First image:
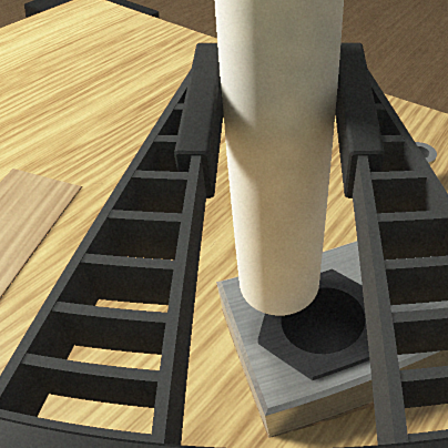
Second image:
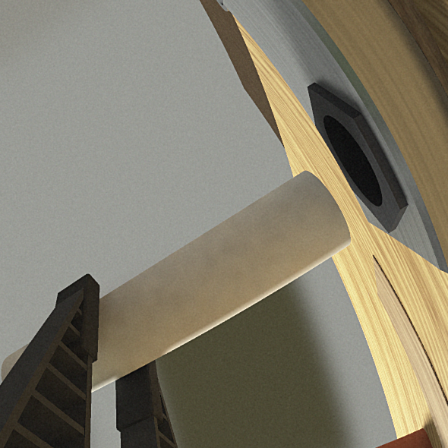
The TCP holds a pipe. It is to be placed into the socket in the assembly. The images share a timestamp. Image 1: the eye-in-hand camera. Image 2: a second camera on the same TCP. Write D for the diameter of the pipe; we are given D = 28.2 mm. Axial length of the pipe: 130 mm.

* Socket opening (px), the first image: (323, 319)
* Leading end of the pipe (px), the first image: (279, 281)
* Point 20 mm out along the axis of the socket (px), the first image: (322, 286)
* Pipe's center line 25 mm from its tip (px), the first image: (279, 242)
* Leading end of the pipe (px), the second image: (326, 208)
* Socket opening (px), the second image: (352, 160)
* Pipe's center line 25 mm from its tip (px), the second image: (264, 247)
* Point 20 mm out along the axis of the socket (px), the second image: (298, 194)
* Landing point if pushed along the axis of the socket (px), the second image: (356, 189)
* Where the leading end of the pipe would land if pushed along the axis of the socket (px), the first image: (281, 301)
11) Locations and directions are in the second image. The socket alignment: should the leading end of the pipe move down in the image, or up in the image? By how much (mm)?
8 mm up
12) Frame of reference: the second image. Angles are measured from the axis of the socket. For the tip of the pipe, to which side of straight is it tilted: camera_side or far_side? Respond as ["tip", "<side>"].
["tip", "far_side"]
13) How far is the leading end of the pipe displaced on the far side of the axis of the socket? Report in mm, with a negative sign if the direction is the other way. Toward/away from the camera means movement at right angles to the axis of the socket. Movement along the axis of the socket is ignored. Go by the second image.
16
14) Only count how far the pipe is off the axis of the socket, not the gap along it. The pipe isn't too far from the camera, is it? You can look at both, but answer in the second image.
Yes, it is.
